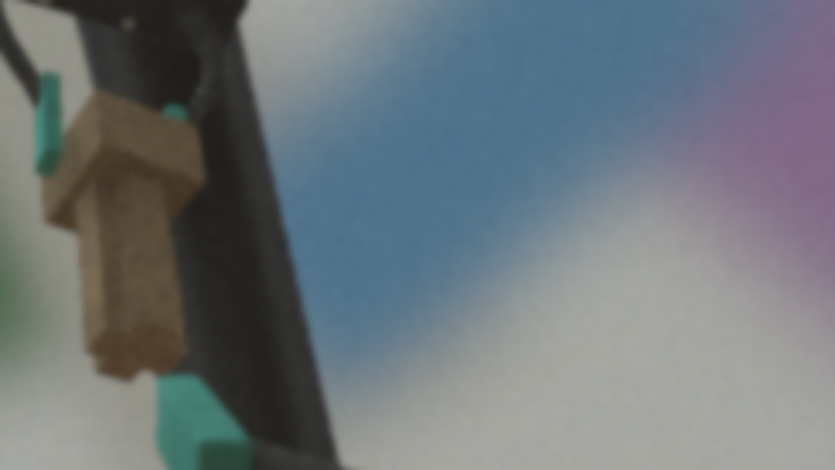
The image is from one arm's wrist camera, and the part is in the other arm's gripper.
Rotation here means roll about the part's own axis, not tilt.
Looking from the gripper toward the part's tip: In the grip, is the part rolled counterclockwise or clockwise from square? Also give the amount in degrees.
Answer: counterclockwise, 7°

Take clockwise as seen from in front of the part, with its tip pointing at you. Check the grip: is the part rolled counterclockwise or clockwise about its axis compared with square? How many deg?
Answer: clockwise, 7°
